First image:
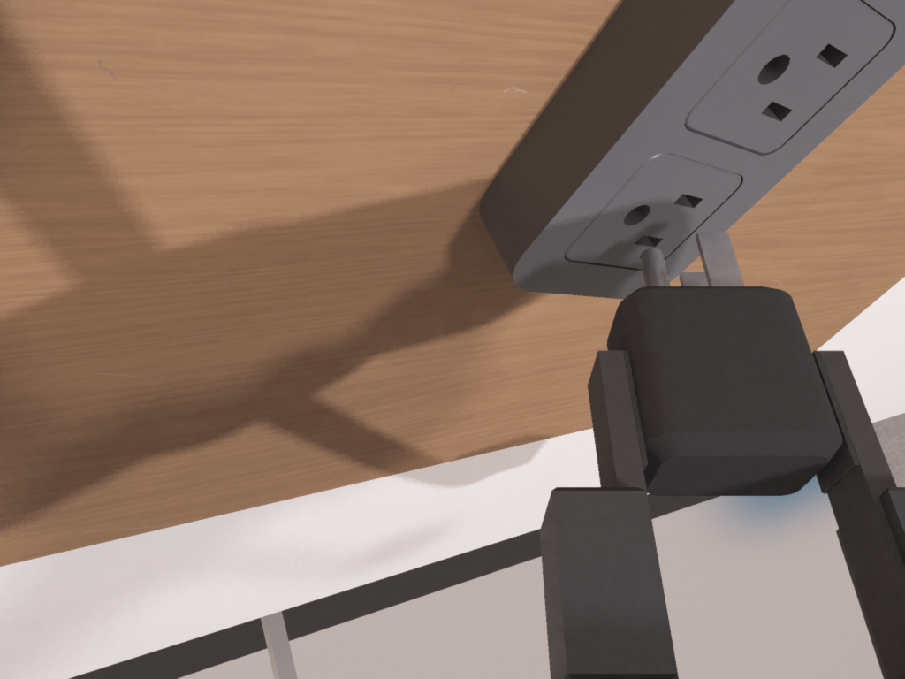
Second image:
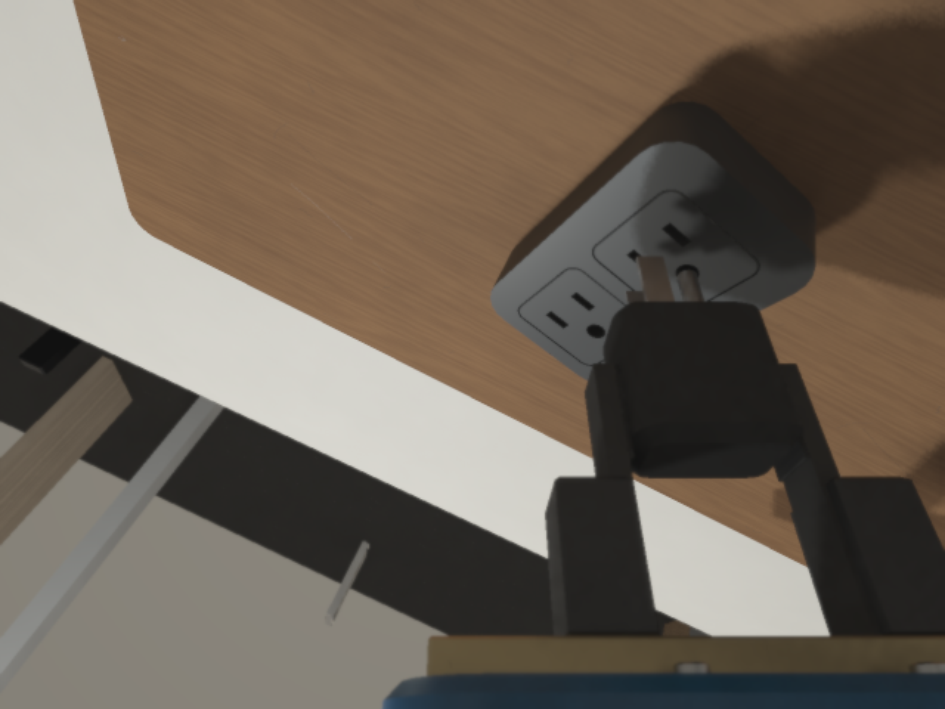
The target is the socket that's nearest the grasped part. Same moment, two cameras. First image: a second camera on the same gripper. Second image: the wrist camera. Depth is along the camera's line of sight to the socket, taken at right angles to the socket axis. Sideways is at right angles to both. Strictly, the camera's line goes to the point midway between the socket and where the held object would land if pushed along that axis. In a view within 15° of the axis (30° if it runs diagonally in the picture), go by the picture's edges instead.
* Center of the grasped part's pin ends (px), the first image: (678, 254)
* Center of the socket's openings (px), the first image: (654, 218)
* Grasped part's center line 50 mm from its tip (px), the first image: (732, 470)
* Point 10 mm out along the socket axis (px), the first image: (677, 253)
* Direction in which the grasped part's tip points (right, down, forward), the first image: [0.00, -0.82, 0.58]
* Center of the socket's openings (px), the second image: (671, 260)
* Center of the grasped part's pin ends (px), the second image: (662, 274)
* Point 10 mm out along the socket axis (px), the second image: (665, 284)
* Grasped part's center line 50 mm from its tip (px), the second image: (709, 455)
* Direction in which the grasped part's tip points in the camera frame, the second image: [0.00, -0.82, 0.58]
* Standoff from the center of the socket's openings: 9.1 mm
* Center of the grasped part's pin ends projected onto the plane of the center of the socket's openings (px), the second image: (668, 252)
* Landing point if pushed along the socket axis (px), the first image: (657, 223)
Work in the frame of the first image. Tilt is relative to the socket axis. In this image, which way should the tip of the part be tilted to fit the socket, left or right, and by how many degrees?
Left, 14.7 degrees
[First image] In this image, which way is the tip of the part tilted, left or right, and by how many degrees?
Right, 14.7 degrees
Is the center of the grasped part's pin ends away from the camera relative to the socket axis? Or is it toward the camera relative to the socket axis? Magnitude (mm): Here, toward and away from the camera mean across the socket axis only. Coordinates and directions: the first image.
Away, 2.5 mm
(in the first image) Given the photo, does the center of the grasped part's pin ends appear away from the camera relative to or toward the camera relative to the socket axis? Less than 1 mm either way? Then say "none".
Away
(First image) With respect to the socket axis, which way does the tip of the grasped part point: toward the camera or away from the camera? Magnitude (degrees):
Away, 15.2°
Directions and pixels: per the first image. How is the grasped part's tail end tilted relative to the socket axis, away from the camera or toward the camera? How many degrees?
Toward, 15.2°
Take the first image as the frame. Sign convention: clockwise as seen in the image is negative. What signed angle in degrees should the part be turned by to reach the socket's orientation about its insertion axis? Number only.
-31.5
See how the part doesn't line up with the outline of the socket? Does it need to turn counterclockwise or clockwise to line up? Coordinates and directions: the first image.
clockwise
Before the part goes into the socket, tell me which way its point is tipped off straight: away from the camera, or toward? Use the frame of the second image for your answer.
Toward
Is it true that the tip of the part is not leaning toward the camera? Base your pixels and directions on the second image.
No
